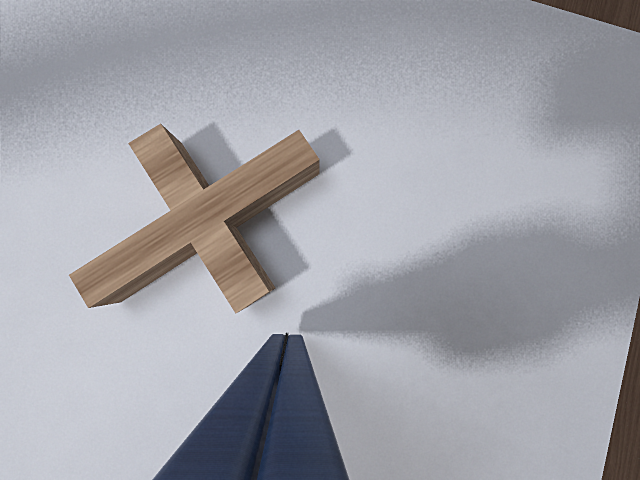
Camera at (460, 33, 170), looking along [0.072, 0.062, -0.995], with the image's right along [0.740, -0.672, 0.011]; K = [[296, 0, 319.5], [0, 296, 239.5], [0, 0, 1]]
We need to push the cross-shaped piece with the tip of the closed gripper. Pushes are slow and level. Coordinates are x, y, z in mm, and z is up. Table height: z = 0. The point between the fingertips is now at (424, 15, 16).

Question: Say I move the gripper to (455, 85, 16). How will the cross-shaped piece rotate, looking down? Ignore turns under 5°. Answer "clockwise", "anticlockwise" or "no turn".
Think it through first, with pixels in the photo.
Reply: The push goes from (287, 342) to (243, 201).
In the photo, it goes mostly up.
The center of mass is at (206, 219).
The push's line passes right of the center of mass.
Pushing up, right of the center of mass, turns it counterclockwise.
Answer: anticlockwise
